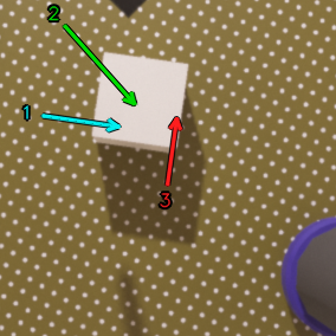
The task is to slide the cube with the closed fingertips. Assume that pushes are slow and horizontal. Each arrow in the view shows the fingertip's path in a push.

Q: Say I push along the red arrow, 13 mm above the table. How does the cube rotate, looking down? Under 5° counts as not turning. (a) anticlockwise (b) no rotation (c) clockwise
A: a
